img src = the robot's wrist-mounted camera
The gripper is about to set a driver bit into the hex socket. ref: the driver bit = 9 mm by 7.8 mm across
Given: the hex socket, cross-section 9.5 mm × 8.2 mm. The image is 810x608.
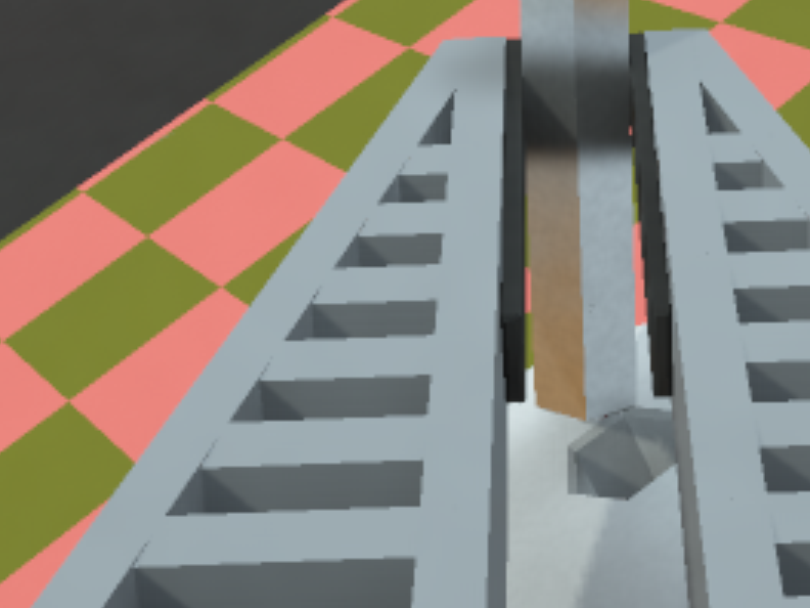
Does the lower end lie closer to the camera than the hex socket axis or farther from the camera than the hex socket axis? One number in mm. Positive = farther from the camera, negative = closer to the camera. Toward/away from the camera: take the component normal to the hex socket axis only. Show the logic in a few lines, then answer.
Lower end at [586, 395], hex socket at [624, 451]
Gap along the axis ≈ 3.1 mm
Pushed straight in, it lands at [600, 425]
Its miss has a component of 34.3 px farther from the camera
Scale that way ≈ 8.19 px/mm
Offset = 34.3 / 8.19 = 4.2 mm
Answer: 4.2

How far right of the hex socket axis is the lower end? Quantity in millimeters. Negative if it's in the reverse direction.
-0.7

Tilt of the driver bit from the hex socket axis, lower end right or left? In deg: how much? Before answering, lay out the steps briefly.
Lower end at [586, 395]
30 mm back along its center line: [575, 32]
If it were straight, that would be at [435, 84]
The difference has a component of 149.6 px right
At about 13.88 px/mm, that's 149.6 / 13.88 = 10.8 mm
Its top leans asin(10.8 / 30) = 21° that way, so its lower end points left
Answer: Left, 21°

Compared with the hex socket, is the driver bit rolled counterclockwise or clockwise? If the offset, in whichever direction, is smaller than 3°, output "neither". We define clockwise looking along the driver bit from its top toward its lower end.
neither

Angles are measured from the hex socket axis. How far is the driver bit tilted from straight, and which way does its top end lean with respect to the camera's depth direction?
3 degrees, top end away from the camera

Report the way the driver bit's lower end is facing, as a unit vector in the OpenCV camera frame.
[0.03, 0.95, 0.30]

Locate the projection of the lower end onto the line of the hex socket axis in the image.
[609, 421]
